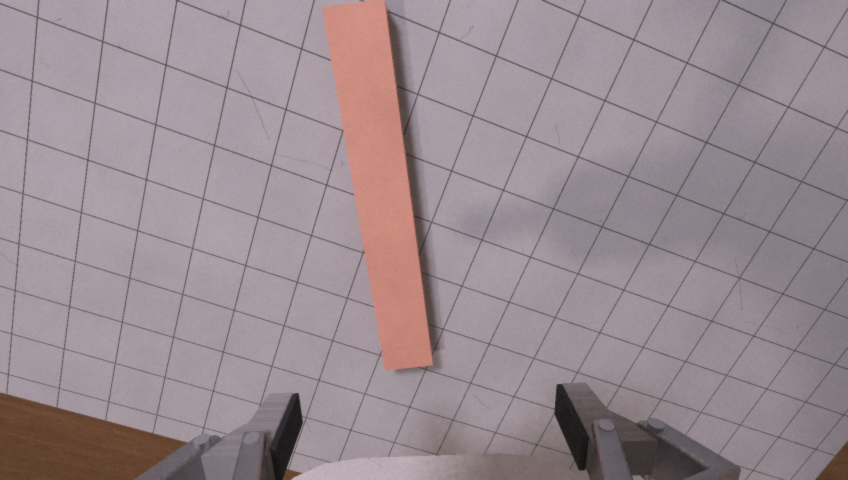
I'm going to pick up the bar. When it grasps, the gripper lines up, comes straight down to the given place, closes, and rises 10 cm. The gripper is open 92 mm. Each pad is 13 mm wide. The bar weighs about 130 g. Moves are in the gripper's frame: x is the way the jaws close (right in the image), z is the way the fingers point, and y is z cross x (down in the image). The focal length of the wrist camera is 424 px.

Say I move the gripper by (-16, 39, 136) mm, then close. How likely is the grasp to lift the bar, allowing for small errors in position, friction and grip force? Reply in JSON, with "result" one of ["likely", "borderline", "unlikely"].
{"result": "borderline"}

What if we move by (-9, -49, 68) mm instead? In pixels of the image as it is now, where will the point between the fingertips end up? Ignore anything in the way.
(403, 223)

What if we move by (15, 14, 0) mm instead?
(469, 432)

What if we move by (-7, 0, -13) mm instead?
(407, 430)

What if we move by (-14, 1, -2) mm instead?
(390, 409)

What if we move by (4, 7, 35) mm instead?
(436, 362)

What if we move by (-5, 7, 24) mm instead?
(414, 378)

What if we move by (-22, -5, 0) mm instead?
(366, 392)

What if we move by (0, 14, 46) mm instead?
(426, 361)
